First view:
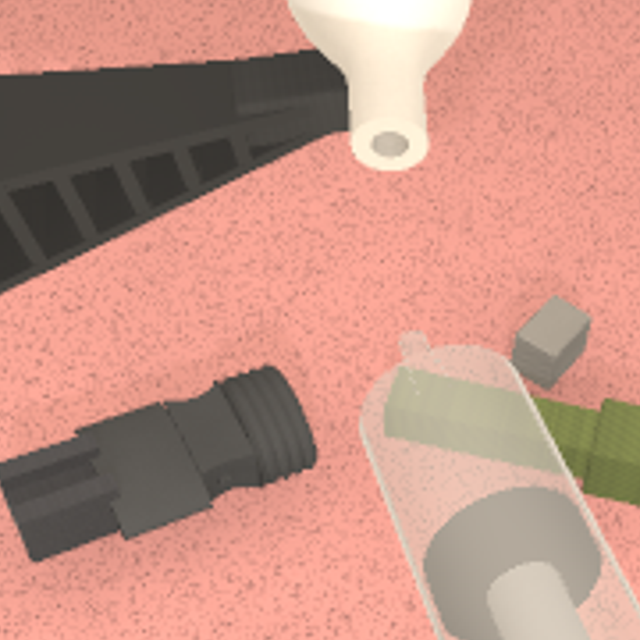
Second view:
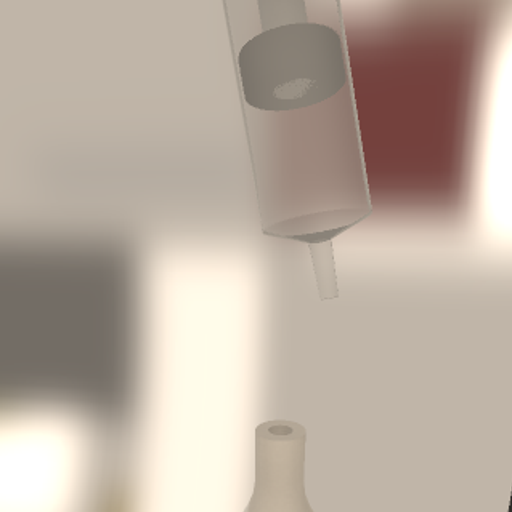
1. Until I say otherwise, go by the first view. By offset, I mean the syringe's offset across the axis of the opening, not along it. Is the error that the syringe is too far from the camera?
Yes

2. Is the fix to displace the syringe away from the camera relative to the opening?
No

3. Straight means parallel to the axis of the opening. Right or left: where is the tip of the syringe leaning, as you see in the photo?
left

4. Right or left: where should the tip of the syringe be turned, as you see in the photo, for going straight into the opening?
right

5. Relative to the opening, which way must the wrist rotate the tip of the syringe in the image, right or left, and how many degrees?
Right, 13 degrees

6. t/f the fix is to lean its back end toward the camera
false

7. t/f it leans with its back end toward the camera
true

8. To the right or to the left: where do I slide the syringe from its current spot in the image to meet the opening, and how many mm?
To the left, 1 mm

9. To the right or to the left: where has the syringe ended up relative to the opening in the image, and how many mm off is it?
To the right, 1 mm

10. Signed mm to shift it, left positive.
1 mm
